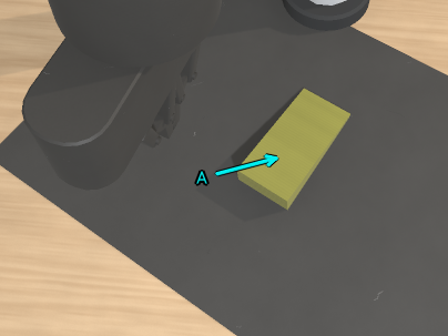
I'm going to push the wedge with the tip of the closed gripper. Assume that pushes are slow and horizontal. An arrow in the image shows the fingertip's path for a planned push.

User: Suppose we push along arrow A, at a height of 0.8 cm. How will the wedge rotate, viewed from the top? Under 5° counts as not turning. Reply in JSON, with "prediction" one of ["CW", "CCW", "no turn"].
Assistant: {"prediction": "CCW"}
